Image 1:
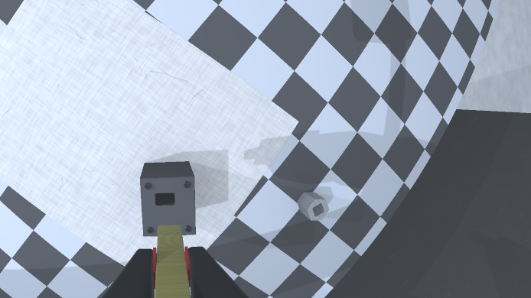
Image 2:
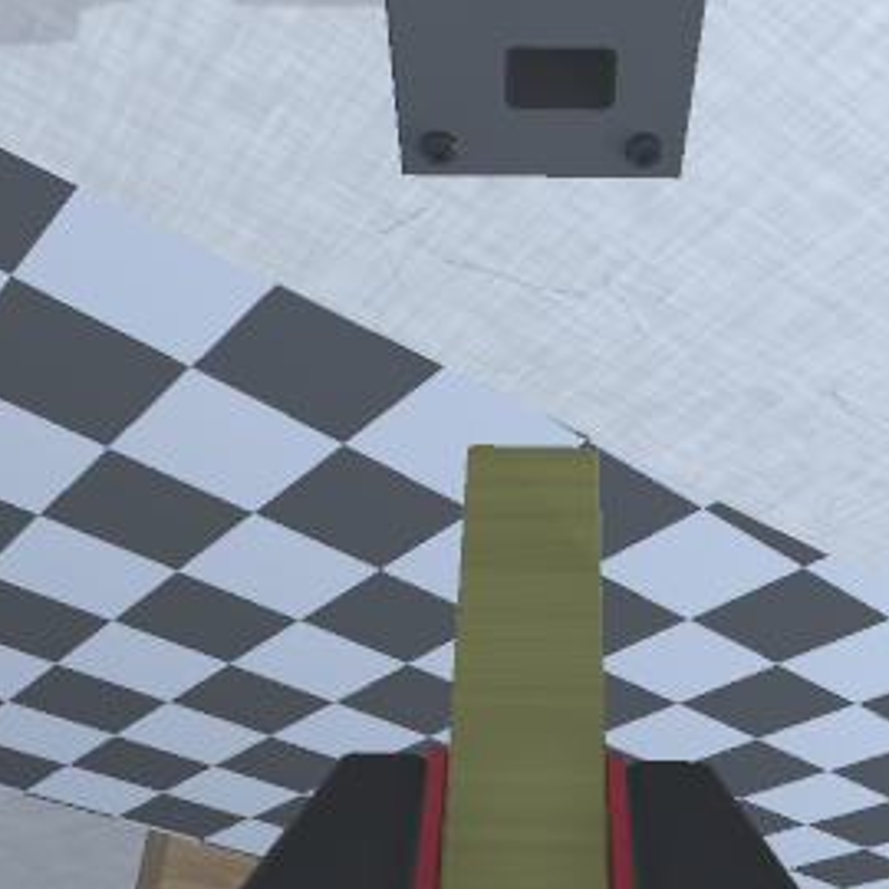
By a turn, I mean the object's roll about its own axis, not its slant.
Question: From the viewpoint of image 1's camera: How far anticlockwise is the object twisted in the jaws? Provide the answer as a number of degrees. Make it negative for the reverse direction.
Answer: 0
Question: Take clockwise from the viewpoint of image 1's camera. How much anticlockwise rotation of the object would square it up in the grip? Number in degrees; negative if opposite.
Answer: 0
